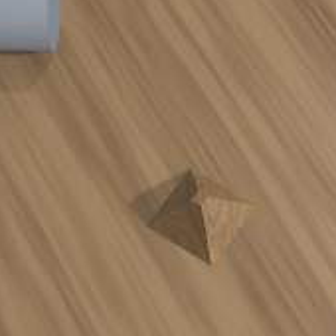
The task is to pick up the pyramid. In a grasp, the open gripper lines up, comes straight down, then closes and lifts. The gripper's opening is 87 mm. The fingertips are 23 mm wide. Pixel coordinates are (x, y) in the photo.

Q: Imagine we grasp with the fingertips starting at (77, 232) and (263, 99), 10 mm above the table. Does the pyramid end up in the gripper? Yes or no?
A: No
